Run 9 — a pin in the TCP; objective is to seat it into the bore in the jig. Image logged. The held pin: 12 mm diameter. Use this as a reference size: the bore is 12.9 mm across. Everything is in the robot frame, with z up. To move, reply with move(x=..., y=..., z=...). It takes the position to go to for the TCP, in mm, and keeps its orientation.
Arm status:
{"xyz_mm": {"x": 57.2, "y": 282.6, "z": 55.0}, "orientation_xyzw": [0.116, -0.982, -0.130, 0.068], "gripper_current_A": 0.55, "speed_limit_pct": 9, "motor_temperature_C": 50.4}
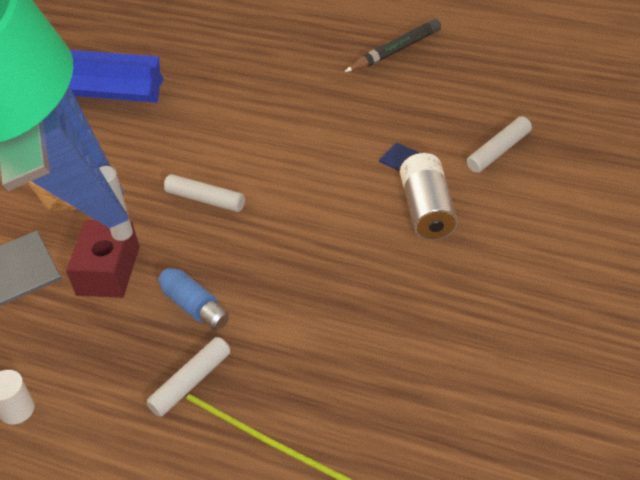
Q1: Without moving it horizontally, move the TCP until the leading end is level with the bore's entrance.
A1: move(x=57.2, y=282.6, z=46.3)

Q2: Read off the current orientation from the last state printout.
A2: [0.116, -0.982, -0.130, 0.068]
